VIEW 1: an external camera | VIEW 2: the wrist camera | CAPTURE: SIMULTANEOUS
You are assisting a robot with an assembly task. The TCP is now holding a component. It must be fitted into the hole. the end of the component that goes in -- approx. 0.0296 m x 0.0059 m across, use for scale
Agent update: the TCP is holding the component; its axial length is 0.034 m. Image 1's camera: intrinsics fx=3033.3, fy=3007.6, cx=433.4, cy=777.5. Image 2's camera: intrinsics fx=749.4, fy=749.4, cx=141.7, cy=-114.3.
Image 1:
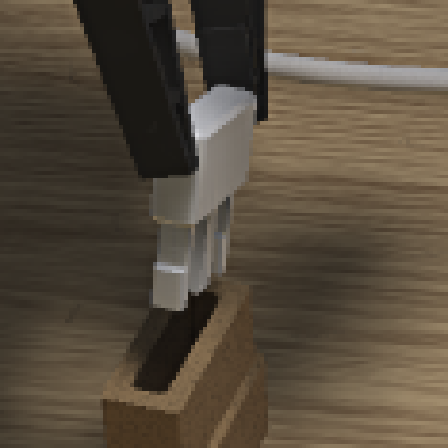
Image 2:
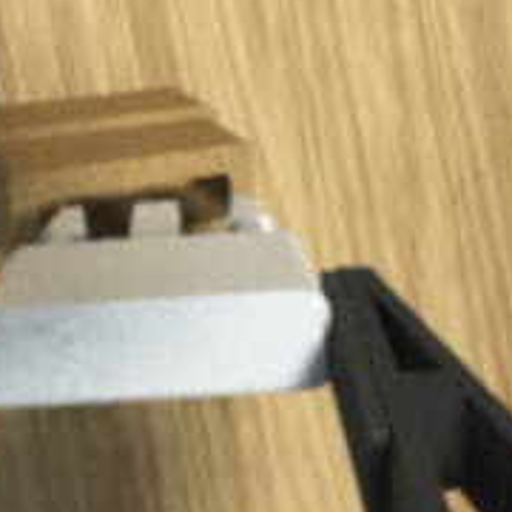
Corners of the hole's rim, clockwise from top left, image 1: [187, 288], [223, 295], [165, 395], [128, 387]
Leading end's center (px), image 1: [188, 287]
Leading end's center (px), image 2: [157, 223]
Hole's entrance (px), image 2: [140, 209]
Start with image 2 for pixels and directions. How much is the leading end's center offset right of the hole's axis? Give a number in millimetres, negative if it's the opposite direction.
-1.5
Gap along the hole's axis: 12.1 mm
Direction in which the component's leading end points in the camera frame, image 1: [-0.15, 0.87, 0.47]
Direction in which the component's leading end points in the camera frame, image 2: [0.04, 0.09, 0.99]
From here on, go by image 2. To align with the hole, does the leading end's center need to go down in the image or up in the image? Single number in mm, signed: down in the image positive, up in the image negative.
2.5
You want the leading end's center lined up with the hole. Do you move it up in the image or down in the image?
Down
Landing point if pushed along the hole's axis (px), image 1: [192, 338]
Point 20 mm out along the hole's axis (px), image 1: [169, 255]
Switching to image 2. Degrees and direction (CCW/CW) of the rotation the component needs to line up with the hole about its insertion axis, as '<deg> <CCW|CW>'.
2 CW
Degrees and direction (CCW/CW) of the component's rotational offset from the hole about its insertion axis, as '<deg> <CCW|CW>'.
2 CCW
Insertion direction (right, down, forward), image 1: [0.00, 0.68, 0.74]
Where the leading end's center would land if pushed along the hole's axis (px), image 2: [130, 194]
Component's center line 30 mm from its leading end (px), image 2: [153, 332]
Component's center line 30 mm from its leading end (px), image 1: [207, 130]
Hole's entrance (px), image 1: [177, 340]
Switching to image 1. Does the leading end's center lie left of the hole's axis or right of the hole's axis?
Right
